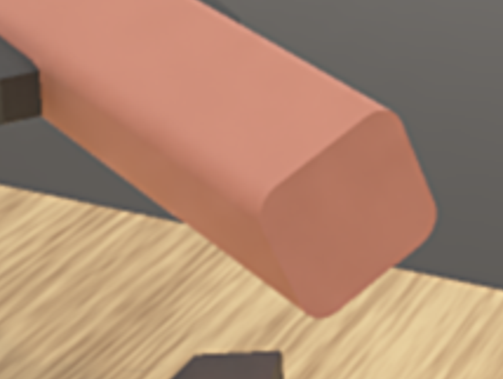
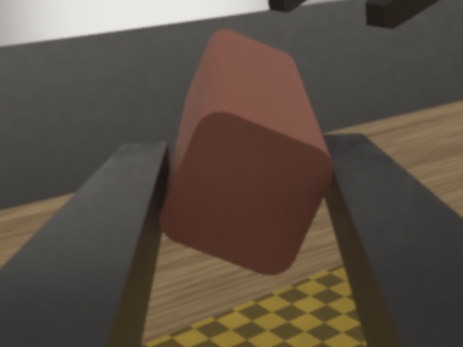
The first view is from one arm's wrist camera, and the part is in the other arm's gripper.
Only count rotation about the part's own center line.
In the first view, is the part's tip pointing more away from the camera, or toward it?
Toward

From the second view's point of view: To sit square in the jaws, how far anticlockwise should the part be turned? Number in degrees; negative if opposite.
25

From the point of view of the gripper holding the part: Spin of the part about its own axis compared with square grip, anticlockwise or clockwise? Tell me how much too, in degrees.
Clockwise, 25 degrees

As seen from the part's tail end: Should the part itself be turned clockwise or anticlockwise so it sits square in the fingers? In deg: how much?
Anticlockwise, 25 degrees
